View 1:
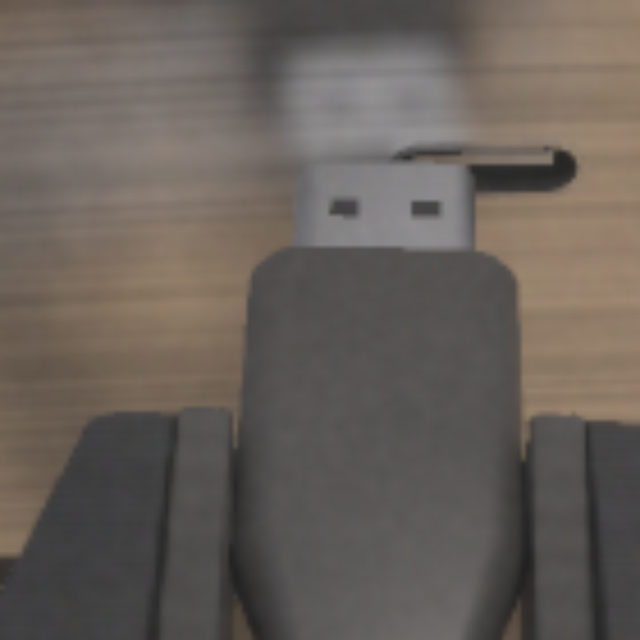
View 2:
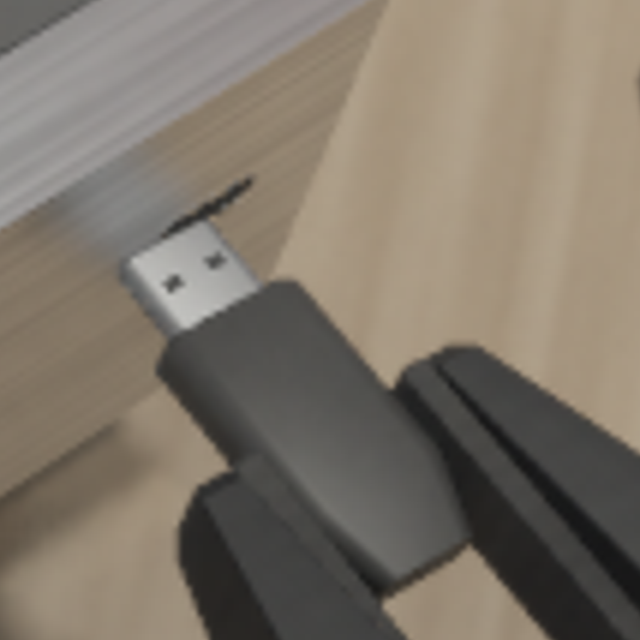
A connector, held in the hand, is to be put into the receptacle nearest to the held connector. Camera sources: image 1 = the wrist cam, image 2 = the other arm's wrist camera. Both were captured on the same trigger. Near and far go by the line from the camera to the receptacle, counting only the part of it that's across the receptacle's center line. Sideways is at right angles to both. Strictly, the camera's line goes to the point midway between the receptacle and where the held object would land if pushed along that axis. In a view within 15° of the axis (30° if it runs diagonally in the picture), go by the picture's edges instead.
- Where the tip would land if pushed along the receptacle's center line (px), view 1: (385, 171)
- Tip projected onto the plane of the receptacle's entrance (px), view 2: (157, 242)
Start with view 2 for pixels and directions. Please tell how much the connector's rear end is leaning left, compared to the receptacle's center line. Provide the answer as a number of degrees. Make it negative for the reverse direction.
4
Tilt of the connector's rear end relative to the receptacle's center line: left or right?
Left
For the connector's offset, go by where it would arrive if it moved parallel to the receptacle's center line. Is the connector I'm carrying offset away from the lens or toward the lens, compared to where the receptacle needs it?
It's offset toward the lens.
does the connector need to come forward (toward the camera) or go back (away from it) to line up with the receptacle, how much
back, 3 mm
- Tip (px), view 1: (386, 178)
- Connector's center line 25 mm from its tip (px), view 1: (377, 617)
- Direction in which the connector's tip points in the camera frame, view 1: [0.02, -0.81, 0.58]
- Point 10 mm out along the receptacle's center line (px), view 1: (507, 325)
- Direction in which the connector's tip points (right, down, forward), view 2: [-0.52, -0.73, 0.45]
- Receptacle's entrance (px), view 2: (207, 210)
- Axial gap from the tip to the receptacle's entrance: 0 mm
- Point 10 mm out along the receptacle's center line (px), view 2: (304, 312)
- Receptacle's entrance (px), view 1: (485, 170)
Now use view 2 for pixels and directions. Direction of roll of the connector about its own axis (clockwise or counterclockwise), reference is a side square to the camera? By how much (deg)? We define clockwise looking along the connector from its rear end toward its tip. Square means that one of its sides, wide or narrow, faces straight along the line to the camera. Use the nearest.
Clockwise, 29°
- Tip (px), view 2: (161, 246)
